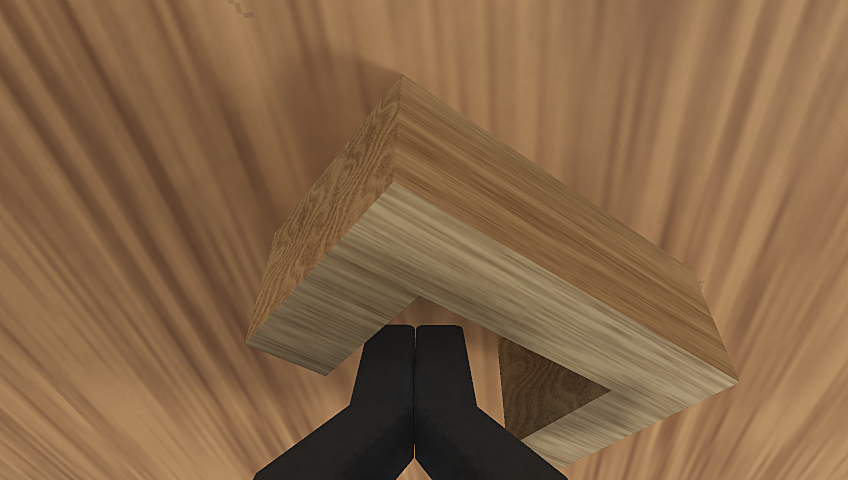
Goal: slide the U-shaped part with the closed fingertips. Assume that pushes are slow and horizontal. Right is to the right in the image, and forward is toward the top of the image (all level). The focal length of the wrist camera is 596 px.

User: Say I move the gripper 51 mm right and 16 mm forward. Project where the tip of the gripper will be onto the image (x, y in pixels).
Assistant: (684, 312)

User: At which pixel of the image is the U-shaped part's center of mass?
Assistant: (510, 290)

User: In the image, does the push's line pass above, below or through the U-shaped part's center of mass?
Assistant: Below it

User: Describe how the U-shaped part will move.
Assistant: It slides, and turns counterclockwise by about 40° (seen from above).
